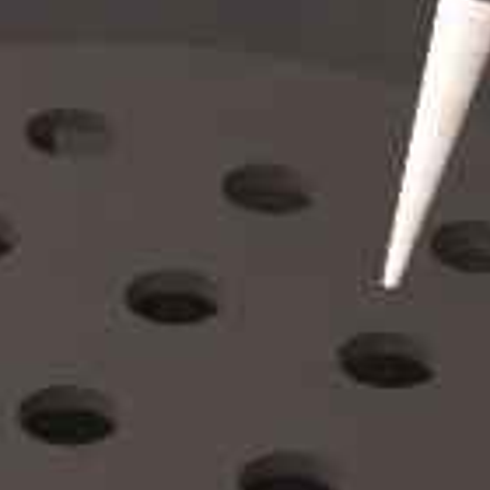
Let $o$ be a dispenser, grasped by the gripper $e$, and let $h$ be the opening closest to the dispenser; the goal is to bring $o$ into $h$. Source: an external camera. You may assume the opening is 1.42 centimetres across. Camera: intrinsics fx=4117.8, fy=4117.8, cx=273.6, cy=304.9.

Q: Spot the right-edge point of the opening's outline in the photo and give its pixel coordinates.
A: (439, 363)

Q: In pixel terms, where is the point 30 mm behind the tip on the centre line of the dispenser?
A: (451, 78)

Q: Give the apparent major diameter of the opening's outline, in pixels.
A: 102 px

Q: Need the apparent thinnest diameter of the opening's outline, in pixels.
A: 57 px

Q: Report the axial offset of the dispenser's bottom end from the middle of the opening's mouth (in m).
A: 0.0116 m

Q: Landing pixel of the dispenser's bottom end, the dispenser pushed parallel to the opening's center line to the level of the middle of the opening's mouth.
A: (385, 355)

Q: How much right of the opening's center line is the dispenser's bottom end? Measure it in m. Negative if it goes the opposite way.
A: -0.0005

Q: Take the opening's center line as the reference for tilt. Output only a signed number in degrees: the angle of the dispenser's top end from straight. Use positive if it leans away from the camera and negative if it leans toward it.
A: 17

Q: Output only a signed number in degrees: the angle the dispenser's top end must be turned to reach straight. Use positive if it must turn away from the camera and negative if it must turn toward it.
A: -17

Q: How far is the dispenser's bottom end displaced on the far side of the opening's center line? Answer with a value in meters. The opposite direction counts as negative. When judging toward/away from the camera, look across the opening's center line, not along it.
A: 0.0010

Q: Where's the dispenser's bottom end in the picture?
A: (390, 284)

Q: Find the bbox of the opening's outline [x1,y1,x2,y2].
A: [336, 331, 439, 388]

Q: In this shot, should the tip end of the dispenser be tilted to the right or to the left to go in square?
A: It should be tilted to the right.

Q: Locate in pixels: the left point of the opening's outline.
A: (337, 355)

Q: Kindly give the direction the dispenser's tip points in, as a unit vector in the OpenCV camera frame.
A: [-0.26, 0.92, 0.28]

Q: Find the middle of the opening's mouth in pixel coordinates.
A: (388, 359)

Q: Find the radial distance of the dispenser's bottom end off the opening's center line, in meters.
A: 0.0011 m
